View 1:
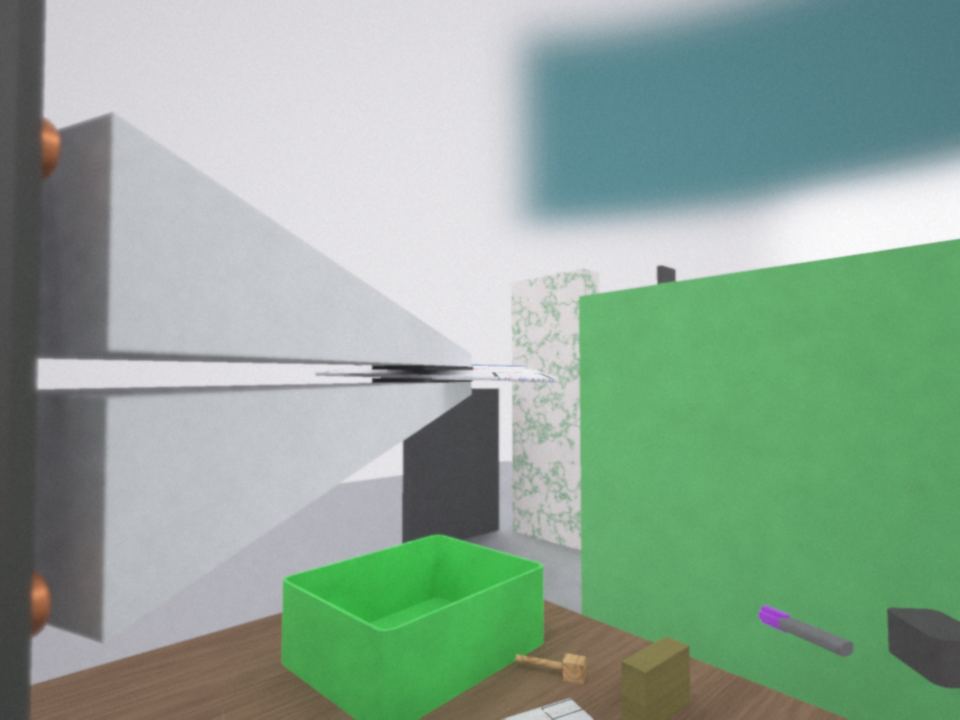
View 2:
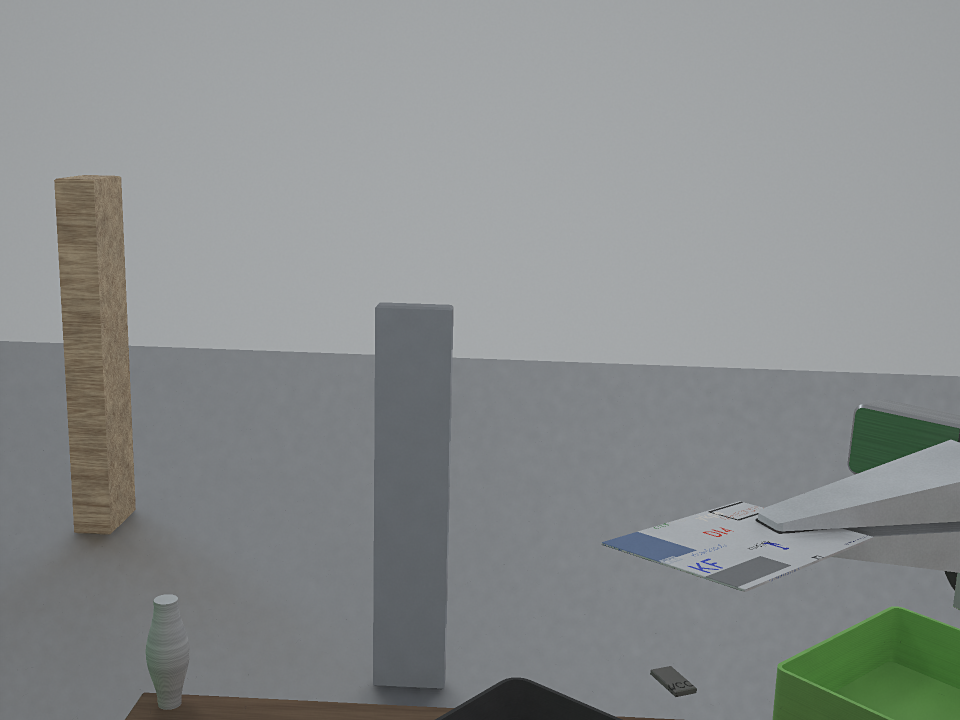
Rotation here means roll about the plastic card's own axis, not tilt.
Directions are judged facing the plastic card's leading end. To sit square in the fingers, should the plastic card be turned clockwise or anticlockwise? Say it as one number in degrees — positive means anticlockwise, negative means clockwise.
-2

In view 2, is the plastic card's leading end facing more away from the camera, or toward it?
toward

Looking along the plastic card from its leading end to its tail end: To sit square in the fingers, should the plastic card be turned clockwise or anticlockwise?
clockwise

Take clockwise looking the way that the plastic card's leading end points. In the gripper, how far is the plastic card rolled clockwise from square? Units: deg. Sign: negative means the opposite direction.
2

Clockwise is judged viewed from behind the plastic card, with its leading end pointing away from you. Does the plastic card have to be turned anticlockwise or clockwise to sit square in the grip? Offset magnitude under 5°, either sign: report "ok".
ok
